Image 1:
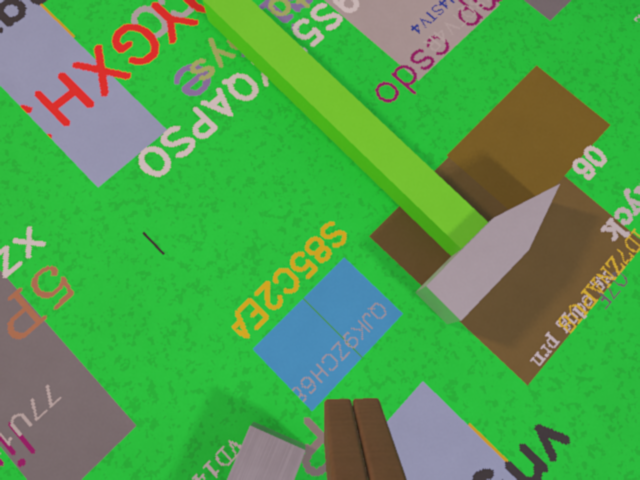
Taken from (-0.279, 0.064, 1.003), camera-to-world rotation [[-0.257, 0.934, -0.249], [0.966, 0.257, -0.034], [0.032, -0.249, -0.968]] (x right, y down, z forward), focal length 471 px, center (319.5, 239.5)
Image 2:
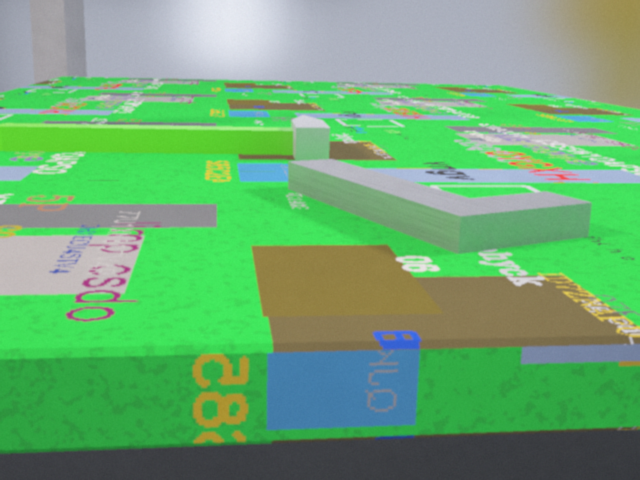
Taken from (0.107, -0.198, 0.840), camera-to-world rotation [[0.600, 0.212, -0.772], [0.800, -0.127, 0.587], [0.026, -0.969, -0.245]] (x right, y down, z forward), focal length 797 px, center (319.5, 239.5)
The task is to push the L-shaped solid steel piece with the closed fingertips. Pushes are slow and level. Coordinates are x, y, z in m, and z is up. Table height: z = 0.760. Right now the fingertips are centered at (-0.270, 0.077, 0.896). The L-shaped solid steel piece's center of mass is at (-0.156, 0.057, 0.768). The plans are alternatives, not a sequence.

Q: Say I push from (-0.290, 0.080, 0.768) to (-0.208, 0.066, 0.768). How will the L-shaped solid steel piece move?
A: It slides along with almost no turn.

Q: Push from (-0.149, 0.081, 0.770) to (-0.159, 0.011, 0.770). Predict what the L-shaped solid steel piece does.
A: It slides, and turns clockwise by about 25° (seen from above).

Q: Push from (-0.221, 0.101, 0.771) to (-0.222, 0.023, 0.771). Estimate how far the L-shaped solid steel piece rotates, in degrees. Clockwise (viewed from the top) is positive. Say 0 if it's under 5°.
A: -30

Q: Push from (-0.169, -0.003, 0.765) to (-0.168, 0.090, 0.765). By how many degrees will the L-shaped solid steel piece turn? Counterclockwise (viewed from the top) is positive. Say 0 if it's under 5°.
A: -31

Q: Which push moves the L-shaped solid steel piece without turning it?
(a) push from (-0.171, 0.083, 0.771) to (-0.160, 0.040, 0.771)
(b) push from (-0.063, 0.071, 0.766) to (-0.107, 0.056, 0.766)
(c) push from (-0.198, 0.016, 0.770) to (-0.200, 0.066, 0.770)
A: (b)

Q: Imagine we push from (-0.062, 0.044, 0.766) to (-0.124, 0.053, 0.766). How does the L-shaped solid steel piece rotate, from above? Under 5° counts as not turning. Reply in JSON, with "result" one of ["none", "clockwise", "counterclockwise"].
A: {"result": "none"}

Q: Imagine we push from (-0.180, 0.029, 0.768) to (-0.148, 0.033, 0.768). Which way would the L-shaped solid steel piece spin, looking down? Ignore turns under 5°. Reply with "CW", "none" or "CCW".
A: none

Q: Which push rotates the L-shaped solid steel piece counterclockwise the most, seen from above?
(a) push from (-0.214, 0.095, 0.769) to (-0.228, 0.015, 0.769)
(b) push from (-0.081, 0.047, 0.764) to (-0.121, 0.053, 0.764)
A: (a)

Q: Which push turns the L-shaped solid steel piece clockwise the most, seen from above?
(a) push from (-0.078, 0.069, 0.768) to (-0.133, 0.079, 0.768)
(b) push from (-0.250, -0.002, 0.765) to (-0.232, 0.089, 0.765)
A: (b)
